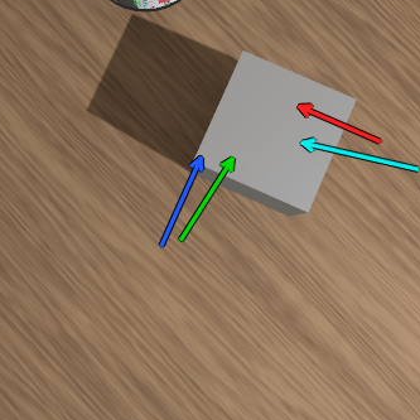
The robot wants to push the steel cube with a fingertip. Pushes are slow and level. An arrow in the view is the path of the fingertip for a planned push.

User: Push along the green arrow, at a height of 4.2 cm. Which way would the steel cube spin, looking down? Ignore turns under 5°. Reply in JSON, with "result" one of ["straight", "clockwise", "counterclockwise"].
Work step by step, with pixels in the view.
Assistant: The push goes from (181, 239) to (232, 159).
In the view, it goes mostly up.
The center of mass is at (268, 140). Projected to the push's height, it's at (270, 136).
The push's line passes left of the center of mass.
Pushing up, left of the center of mass, turns it clockwise.
Answer: {"result": "clockwise"}
